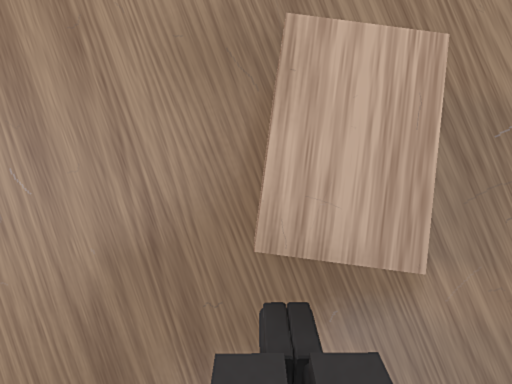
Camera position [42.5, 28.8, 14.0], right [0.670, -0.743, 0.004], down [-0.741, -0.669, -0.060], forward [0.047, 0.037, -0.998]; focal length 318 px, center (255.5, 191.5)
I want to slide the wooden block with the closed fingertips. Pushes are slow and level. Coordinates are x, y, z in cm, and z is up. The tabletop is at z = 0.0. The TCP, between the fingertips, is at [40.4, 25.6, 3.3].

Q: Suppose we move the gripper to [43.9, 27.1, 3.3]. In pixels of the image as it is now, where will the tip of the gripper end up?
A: [318, 214]

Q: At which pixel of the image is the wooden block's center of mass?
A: [332, 155]

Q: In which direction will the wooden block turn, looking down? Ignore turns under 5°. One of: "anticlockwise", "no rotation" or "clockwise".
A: no rotation

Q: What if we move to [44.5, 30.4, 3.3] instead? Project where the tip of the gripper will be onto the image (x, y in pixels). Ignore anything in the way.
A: [260, 137]

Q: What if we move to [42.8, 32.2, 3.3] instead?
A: [187, 139]

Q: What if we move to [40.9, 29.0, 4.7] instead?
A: [213, 249]

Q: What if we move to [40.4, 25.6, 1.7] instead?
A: [281, 309]
